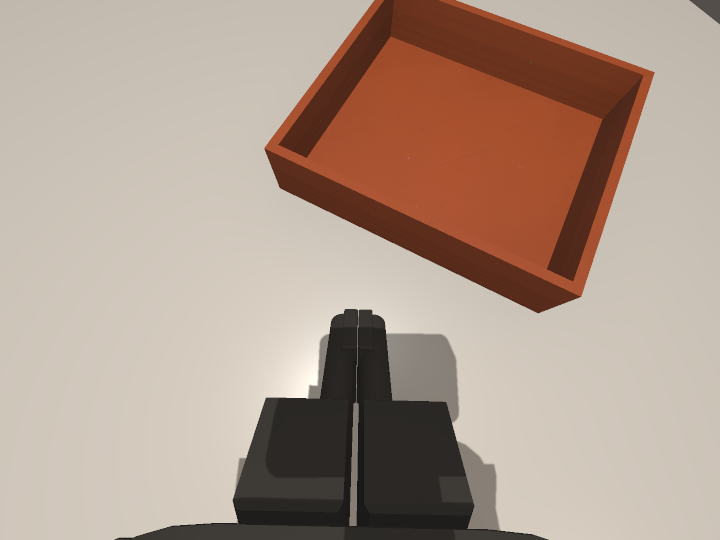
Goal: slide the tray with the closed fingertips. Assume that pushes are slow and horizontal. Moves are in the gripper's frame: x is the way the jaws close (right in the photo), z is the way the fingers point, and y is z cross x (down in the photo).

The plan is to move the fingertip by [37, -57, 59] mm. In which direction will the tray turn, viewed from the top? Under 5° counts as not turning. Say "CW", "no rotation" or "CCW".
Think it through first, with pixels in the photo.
The push goes from [357, 336] to [445, 151].
In the photo, it goes mostly up.
The center of mass is at [456, 140]. Projected to the push's height, it's at [459, 132].
The push's line passes through the center of mass.
Pushing up, through the center of mass, slides it with almost no turn.
Answer: no rotation
